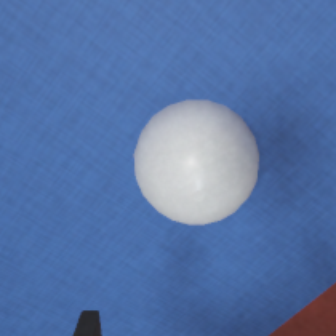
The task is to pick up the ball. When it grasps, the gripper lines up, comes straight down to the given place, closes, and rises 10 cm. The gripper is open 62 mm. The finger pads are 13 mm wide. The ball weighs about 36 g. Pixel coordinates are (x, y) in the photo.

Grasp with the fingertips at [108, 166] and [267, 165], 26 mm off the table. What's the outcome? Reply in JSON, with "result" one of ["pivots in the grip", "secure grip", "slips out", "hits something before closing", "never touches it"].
{"result": "secure grip"}
